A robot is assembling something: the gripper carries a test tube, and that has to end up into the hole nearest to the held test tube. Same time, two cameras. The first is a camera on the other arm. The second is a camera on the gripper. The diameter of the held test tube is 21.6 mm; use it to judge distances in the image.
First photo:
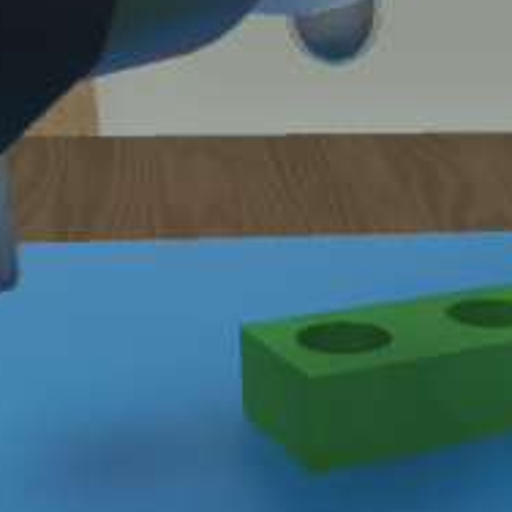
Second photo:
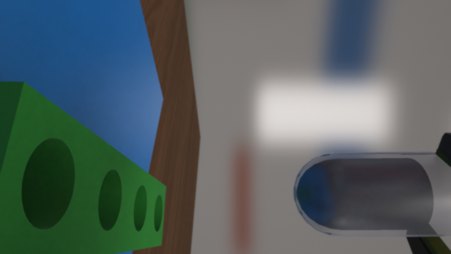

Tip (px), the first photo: (335, 63)
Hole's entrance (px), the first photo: (343, 337)
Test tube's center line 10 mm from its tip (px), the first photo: (333, 17)
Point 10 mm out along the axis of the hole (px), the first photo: (343, 299)
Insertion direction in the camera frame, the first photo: [-0.03, 0.89, 0.45]
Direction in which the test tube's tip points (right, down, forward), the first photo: [-0.01, 0.90, 0.44]
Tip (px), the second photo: (295, 193)
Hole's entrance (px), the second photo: (52, 182)
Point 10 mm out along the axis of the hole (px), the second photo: (87, 182)
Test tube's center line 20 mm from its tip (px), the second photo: (371, 193)
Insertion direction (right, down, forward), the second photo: [-1.00, -0.01, 0.02]
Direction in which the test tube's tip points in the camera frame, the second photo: [-1.00, 0.01, 0.03]
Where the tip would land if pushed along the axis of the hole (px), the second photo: (44, 190)
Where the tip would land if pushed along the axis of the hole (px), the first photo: (338, 342)

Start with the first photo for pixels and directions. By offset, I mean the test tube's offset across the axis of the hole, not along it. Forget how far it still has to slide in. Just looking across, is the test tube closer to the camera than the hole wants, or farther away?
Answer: closer

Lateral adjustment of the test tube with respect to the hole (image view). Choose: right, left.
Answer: Right

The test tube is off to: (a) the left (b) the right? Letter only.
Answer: a

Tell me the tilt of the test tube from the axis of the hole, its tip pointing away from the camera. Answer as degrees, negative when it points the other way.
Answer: -0.5

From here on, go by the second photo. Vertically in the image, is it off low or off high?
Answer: Low

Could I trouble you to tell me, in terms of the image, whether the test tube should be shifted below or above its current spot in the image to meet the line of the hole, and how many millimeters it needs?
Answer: Above, 2.3 mm
